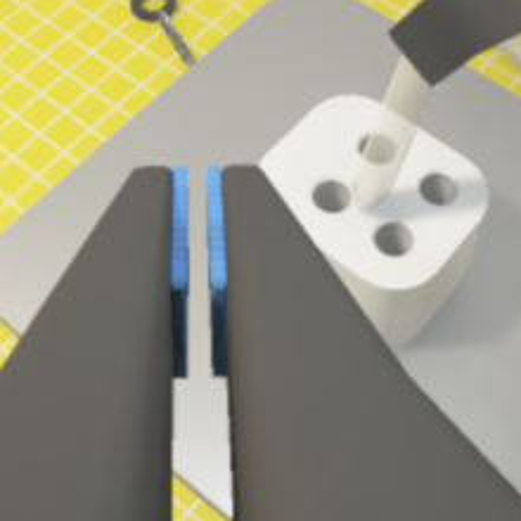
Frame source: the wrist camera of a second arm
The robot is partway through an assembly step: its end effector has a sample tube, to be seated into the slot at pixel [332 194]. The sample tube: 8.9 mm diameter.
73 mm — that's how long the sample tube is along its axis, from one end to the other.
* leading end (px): [361, 208]
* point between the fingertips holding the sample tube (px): [437, 38]
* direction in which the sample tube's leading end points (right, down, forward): [-0.15, 0.62, 0.77]
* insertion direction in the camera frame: [0.04, 0.56, 0.83]
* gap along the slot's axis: 1.2 mm
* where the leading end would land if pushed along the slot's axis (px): [360, 210]
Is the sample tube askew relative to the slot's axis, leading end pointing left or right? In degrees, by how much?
10° left
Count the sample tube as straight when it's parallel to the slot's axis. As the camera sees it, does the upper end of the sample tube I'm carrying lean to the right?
Yes
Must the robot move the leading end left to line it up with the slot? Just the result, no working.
yes
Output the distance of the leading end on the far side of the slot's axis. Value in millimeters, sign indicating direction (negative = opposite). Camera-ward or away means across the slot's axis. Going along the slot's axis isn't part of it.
-3.5
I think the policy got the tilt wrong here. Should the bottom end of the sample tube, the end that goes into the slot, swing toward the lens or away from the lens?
away
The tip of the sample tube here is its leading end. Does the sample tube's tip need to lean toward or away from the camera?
It needs to lean away from the camera.
